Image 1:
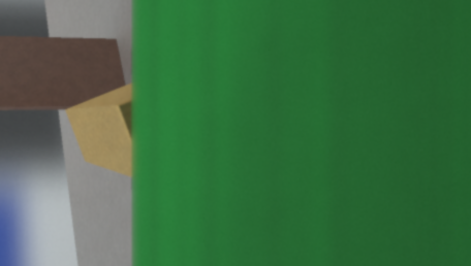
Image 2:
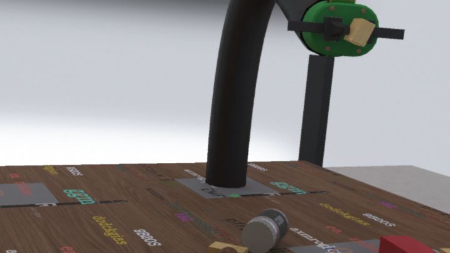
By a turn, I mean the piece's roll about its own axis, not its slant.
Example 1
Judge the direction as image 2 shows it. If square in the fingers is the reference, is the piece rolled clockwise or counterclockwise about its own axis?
Clockwise
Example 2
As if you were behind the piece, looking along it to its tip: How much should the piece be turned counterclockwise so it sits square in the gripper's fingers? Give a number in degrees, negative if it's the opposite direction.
-22
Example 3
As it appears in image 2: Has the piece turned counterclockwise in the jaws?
No
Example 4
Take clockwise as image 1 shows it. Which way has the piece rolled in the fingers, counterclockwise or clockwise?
Counterclockwise
